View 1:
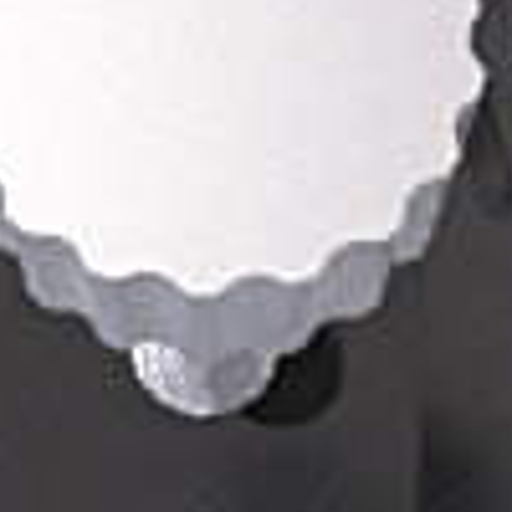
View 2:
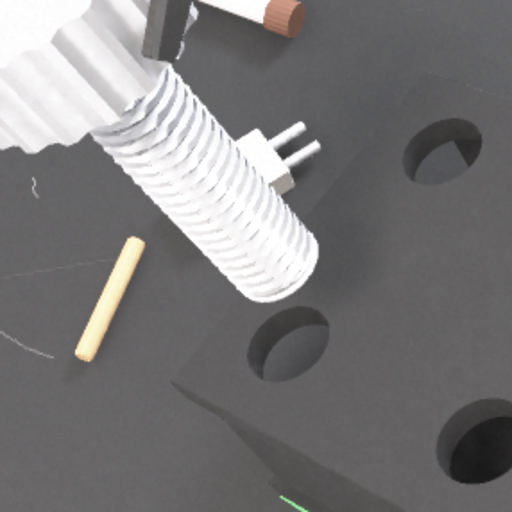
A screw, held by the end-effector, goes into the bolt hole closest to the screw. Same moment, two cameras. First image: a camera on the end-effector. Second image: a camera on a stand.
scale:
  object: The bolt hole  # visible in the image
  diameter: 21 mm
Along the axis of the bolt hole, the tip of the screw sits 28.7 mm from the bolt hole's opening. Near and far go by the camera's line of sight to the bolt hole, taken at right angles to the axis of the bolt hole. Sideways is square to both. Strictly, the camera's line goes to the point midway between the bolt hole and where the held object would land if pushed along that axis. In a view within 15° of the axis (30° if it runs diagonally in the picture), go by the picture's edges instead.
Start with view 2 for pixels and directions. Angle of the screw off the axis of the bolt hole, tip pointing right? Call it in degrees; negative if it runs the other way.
3
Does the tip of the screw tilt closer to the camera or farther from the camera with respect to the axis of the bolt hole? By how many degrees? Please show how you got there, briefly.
If it were straight, the screw would be seen about 47° from end-on
It's seen about 47° from end-on
Its back end leans 47 - 47 = 0°
So: 0°
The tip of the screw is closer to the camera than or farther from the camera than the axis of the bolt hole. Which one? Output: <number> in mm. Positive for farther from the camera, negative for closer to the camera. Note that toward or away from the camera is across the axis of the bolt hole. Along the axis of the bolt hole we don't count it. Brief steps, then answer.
View 2: tip at (279, 265), bolt hole at (288, 343)
View 1: tip at (205, 348), bolt hole at (280, 362)
Let g be the gap along the axis, d the offset away from view 2's camera, and s the offset to the right in view 2
s ≈ 9.2 mm
In view 2 it looks 14.1 mm out along the axis: 0.7 g + 0.71 d - 0.01 s = 14.1
In view 1 it looks -10.4 mm across the axis (right is positive): 0.97 d - 0.24 s = -10.4
Solving: g = 28.8 mm, d = -8.4 mm
So: -8.4
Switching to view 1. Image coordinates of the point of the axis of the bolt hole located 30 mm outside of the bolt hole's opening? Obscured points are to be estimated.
(287, 309)
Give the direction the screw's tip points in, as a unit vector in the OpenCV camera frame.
[0.01, 0.48, 0.88]
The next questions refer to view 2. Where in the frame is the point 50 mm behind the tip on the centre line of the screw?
(148, 120)
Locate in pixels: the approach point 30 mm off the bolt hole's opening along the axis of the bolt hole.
(225, 267)
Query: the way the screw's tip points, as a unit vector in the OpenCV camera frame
[0.34, 0.50, 0.80]
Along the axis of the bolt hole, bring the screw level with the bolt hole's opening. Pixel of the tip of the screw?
(336, 339)
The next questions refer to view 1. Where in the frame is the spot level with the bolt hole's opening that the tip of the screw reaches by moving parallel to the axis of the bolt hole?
(207, 395)
